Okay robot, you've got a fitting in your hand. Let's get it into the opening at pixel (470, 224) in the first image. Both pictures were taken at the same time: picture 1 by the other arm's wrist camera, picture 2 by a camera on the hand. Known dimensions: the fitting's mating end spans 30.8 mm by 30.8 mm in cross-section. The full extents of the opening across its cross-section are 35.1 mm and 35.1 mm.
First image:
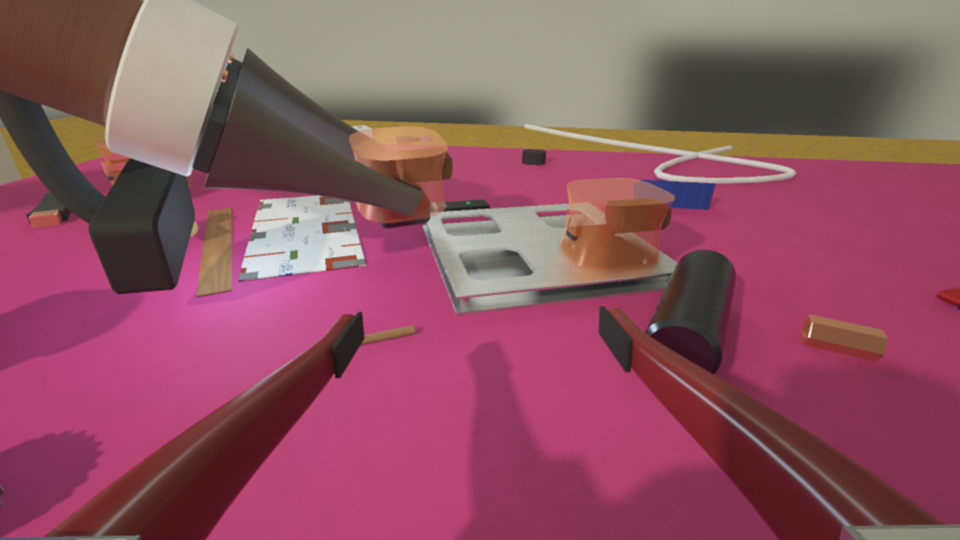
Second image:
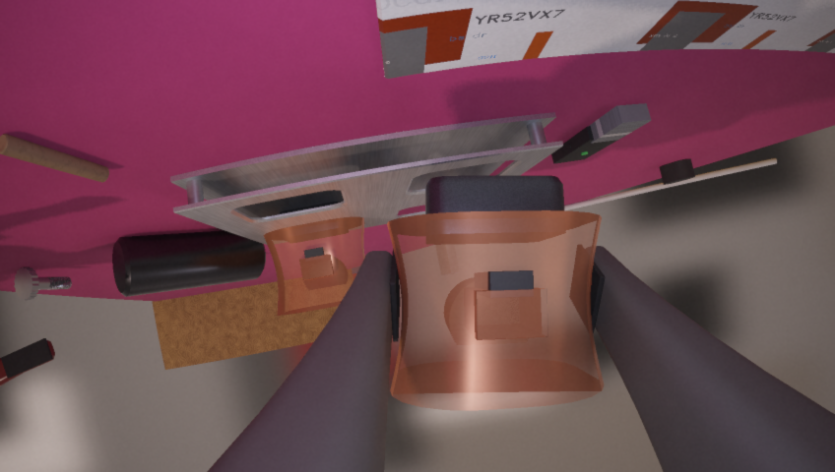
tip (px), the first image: [401, 214]
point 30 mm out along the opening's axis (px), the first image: [471, 180]
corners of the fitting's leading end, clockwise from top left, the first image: [373, 205], [418, 200], [430, 222], [382, 229]
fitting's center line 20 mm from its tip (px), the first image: [400, 184]
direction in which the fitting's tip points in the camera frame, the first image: [-0.06, 0.81, 0.59]
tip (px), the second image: [488, 188]
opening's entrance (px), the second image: [460, 178]
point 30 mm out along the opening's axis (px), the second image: [477, 264]
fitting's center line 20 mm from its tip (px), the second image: [491, 270]
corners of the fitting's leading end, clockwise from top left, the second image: [428, 176], [563, 175], [532, 198], [427, 199]
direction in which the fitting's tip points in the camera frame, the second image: [-0.02, -1.00, 0.09]
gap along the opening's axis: 0.012 m
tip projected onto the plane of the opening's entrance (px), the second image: [478, 142]
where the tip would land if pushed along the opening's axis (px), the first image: [402, 231]

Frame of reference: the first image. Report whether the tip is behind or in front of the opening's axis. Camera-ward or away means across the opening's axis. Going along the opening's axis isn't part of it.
in front

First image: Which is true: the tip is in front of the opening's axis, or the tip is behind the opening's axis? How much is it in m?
0.012 m in front

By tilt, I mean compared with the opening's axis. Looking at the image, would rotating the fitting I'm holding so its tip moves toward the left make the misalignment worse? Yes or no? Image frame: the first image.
Yes

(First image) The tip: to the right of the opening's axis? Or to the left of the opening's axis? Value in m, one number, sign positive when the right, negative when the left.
-0.044

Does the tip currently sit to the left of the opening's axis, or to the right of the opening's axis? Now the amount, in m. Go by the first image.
0.044 m left

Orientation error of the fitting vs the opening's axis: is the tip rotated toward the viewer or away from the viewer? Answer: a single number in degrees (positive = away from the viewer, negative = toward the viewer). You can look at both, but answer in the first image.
10

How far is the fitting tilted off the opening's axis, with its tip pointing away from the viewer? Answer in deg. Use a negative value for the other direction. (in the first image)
10

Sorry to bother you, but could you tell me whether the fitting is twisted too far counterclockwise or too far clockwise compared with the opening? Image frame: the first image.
Counterclockwise

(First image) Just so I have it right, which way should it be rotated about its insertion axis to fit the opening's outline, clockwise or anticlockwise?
Clockwise

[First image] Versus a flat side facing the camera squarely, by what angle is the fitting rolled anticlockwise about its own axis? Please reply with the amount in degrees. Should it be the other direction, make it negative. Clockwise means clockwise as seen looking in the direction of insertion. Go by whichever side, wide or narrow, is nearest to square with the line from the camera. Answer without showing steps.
12
